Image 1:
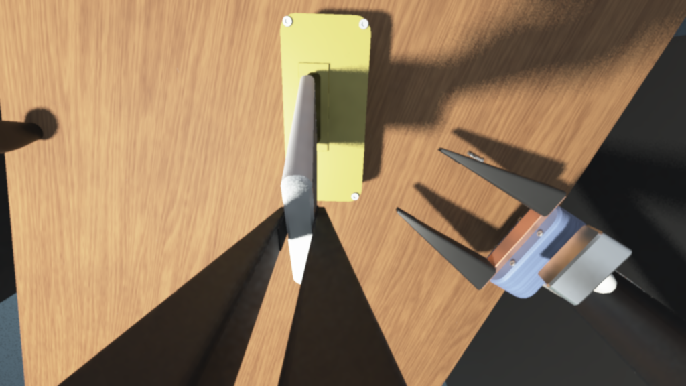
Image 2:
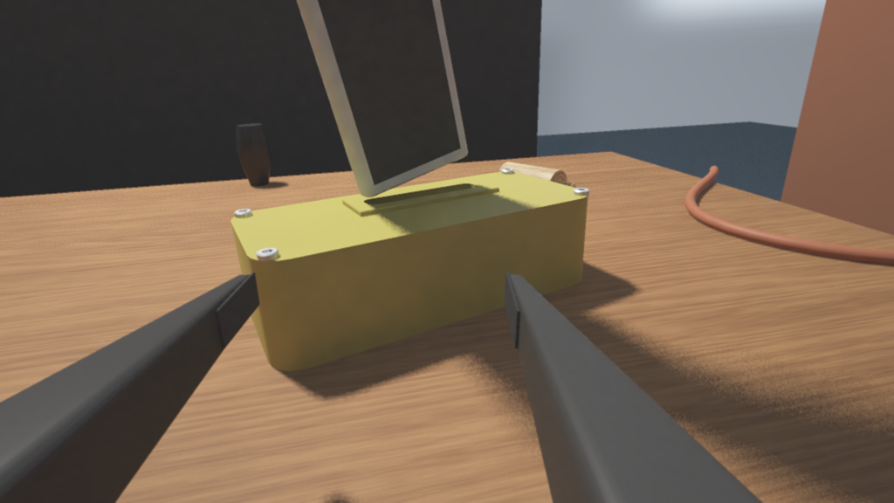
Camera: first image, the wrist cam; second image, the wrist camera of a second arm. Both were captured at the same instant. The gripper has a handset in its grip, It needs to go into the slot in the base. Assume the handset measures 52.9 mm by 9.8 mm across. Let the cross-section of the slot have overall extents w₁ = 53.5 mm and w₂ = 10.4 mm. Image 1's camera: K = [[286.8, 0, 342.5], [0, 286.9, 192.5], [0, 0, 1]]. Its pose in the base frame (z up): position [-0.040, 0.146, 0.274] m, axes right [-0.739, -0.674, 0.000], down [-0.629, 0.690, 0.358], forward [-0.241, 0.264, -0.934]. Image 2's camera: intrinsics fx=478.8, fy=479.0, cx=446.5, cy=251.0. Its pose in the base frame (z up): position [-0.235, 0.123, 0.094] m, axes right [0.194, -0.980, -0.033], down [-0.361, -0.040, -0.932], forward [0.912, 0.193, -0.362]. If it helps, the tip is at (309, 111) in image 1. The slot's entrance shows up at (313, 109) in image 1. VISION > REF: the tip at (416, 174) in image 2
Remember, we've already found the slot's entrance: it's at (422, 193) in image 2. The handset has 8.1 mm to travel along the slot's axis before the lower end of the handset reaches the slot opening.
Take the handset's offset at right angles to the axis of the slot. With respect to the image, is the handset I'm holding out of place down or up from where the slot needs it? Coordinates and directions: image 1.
down
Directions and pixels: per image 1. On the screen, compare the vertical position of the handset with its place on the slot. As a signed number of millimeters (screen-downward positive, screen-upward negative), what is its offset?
+1.2 mm
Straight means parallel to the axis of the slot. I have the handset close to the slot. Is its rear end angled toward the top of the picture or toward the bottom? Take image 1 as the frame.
Bottom
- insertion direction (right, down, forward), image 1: [0.00, -0.36, 0.93]
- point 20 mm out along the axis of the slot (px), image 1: (311, 111)
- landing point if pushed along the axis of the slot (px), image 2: (417, 192)
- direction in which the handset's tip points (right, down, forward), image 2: [0.20, 0.83, 0.52]
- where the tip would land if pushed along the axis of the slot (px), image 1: (310, 111)
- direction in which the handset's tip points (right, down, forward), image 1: [-0.08, -0.57, 0.82]
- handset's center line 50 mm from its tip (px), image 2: (386, 54)
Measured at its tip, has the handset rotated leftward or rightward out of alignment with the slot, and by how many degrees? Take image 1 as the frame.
Leftward, 4.4°
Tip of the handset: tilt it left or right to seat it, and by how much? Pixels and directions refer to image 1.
Right by 4.4°
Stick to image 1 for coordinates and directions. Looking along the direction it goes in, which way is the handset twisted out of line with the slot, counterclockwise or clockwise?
It's twisted 1.8° counterclockwise out of line.
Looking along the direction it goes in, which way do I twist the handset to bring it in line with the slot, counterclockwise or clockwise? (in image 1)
Twist it 1.8° clockwise.
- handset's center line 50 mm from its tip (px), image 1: (307, 139)
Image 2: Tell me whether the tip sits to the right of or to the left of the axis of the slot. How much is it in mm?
left, 2.3 mm
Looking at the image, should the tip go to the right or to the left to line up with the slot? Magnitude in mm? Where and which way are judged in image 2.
right, 2.3 mm
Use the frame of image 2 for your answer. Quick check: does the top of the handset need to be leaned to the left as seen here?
No.
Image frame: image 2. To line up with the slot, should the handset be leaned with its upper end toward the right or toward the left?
Its upper end should be leaned toward the right.
